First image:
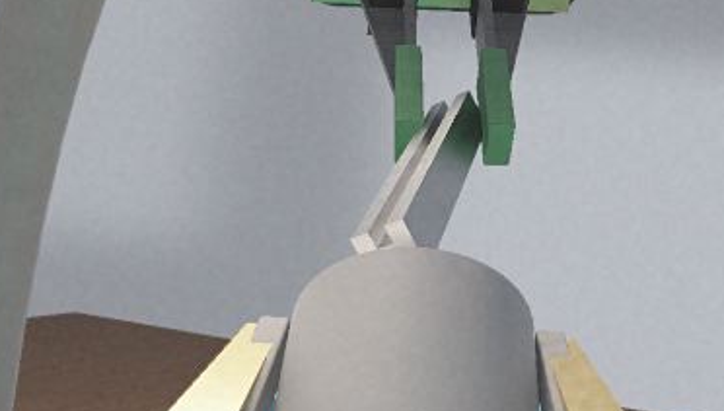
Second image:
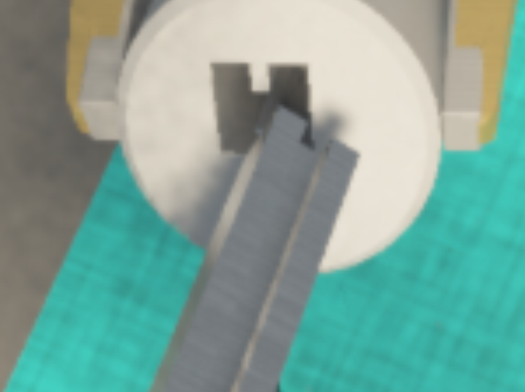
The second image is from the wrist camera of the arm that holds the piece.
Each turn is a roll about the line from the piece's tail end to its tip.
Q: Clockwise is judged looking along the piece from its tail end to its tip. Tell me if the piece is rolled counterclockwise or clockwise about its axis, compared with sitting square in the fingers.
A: Clockwise
